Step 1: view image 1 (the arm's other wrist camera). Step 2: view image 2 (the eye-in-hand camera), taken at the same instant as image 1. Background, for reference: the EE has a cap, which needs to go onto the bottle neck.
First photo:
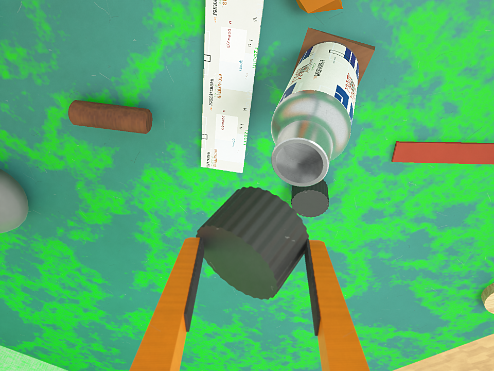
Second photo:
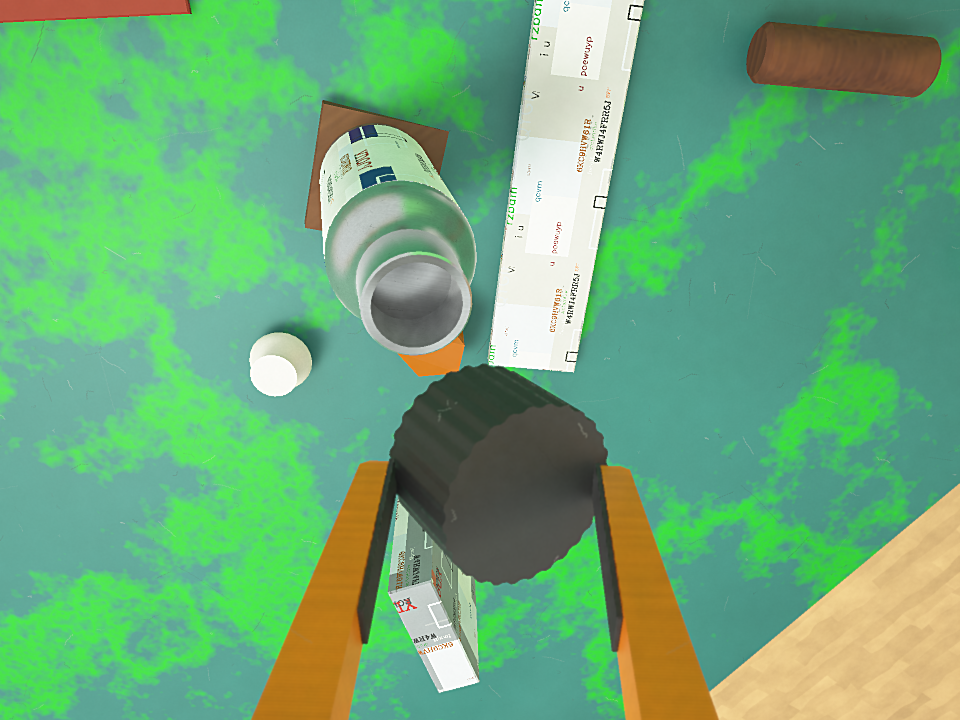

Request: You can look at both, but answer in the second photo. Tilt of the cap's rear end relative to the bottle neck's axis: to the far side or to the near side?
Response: Near side
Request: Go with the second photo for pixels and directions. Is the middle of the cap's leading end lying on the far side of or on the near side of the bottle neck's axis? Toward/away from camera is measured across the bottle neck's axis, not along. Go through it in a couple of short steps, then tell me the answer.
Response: The second photo: leading end at (469, 446), bottle neck at (417, 306)
The first photo: leading end at (268, 223), bottle neck at (299, 163)
Let g be the gap along the axis, d the offset away from the second photo's camera, and s the offset to the right in the second photo
s ≈ 1.1 mm
In the second photo it looks 27.5 mm out along the axis: 0.42 g + 0.91 d - 0.01 s = 27.5
In the first photo it looks 23.0 mm out along the axis: 0.57 g - 0.75 d + 0.34 s = 23.0
Solving: g = 49.4 mm, d = 7.4 mm
Final answer: Far side
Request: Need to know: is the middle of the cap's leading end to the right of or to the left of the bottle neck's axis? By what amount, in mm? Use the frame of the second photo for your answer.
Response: Right, 1.1 mm
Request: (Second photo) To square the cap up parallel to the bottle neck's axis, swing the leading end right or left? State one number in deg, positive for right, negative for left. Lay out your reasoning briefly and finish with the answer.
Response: Leading end at (469, 446)
20 mm back along its center line: (530, 496)
If it were straight, that would be at (493, 517)
The difference has a component of 41.7 px right
At about 6.2 px/mm, that's 41.7 / 6.2 = 6.7 mm
Its rear end leans asin(6.7 / 20) = 20° that way, so its leading end points left
Final answer: +20
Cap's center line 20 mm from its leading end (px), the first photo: (235, 263)
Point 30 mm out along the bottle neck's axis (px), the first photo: (286, 204)
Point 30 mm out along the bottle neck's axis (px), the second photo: (436, 365)
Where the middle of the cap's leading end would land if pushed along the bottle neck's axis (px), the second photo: (430, 331)
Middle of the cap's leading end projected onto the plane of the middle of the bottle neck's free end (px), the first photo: (293, 150)
